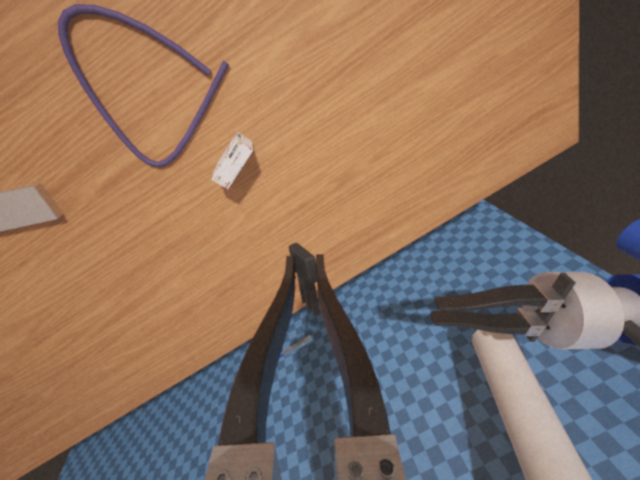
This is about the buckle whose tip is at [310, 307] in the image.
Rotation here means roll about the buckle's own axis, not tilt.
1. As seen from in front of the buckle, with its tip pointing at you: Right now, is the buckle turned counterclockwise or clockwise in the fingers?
clockwise

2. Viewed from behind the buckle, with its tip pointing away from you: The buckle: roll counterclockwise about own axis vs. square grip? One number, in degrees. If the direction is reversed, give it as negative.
28.9

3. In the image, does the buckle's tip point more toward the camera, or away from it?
away

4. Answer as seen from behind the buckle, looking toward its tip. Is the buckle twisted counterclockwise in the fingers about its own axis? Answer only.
yes
